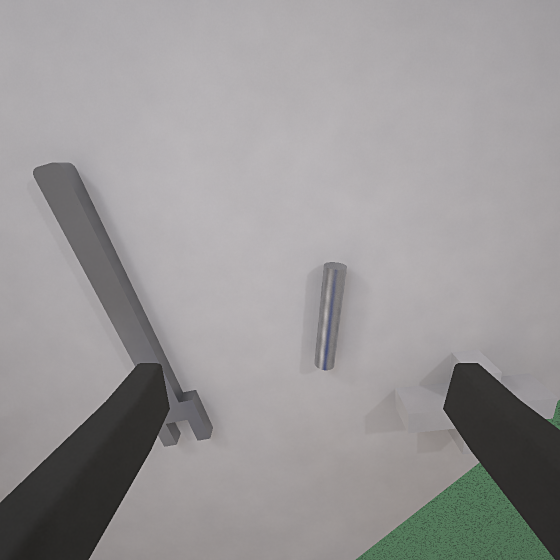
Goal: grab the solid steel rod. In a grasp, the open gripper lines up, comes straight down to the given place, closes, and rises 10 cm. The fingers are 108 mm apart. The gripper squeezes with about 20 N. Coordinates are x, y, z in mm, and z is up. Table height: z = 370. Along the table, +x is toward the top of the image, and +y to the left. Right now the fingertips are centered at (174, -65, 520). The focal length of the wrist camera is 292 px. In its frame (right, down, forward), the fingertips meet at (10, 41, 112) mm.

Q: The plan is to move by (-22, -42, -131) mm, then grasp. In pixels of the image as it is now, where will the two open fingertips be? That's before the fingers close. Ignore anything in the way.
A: (277, 294) and (408, 294)

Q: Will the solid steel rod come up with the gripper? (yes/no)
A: no

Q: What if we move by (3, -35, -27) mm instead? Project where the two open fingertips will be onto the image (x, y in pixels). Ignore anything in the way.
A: (260, 341) and (493, 341)

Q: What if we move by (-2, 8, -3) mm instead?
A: (149, 386) and (423, 385)
